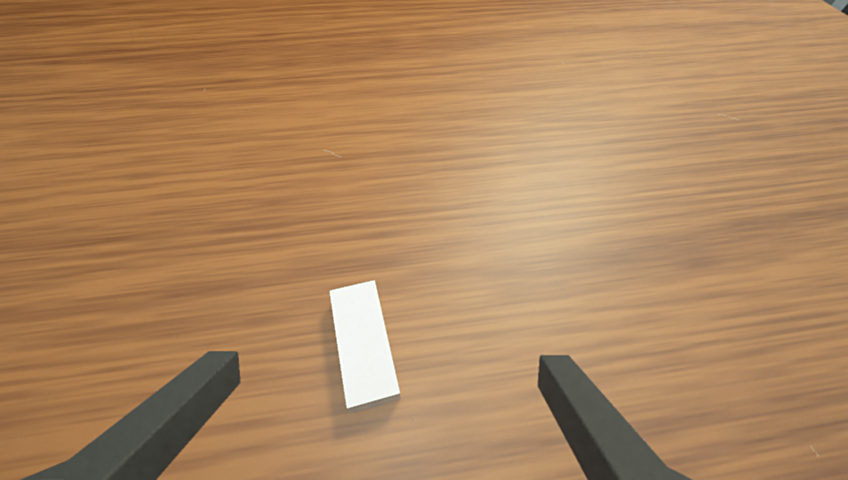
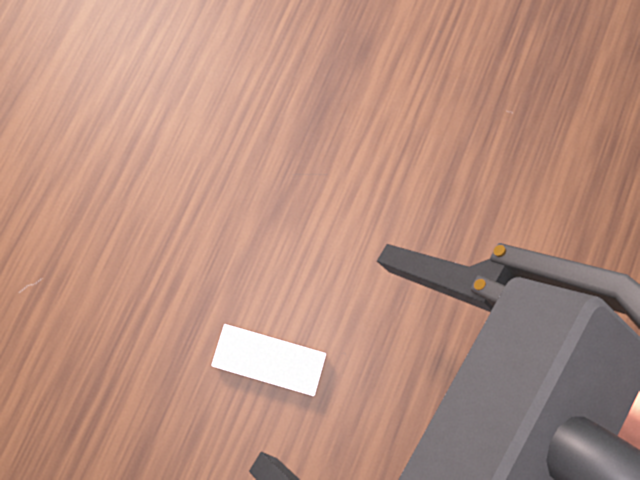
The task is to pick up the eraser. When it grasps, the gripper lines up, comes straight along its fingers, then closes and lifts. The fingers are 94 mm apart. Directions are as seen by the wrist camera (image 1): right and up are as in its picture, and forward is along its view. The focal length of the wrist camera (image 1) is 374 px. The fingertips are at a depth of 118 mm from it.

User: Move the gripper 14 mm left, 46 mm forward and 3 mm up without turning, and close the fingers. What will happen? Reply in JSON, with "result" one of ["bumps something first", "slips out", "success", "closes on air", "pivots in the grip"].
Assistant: {"result": "success"}

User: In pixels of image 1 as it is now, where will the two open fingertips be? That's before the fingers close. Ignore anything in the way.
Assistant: (259, 324) and (473, 327)

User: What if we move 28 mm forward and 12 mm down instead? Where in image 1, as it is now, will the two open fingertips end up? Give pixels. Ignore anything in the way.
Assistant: (275, 373) and (516, 376)

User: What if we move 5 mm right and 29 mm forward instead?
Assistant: (288, 342) and (527, 345)

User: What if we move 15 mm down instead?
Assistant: (239, 416) and (538, 419)

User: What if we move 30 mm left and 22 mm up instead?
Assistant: (143, 298) and (442, 302)

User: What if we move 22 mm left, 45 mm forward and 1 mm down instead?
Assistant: (240, 333) and (456, 336)

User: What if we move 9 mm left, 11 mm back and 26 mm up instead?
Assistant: (188, 290) and (518, 294)
